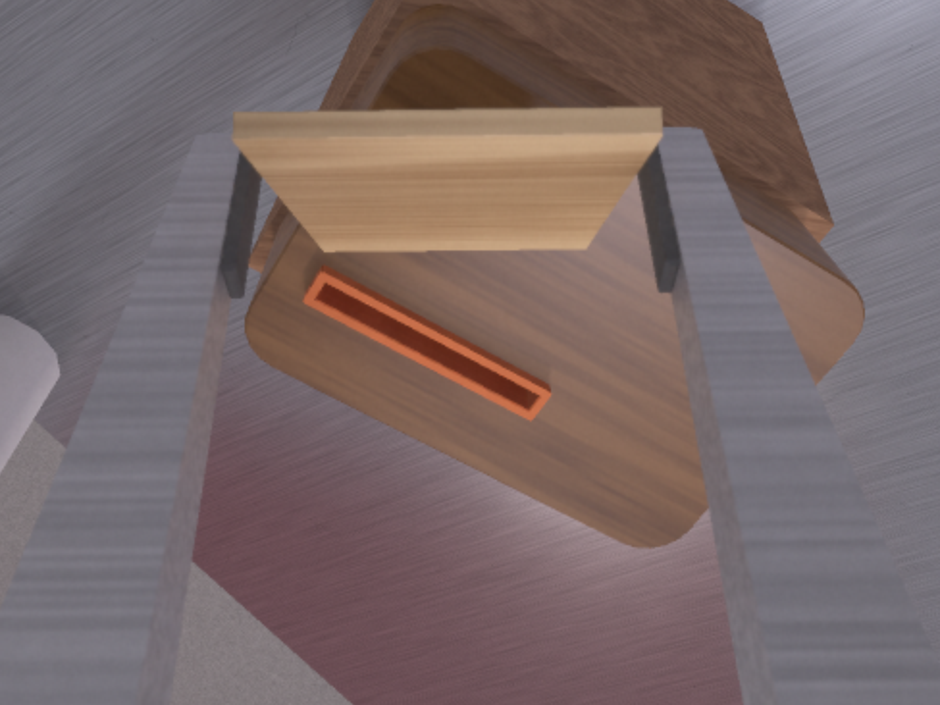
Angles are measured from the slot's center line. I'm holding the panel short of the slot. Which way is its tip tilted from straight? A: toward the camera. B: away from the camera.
B
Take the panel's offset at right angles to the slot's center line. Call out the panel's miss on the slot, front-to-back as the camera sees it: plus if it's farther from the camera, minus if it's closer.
-27 mm
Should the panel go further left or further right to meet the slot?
left
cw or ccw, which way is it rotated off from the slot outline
ccw
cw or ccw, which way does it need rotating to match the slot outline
cw
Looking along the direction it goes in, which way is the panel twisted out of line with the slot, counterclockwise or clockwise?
It's twisted 32.1° counterclockwise out of line.
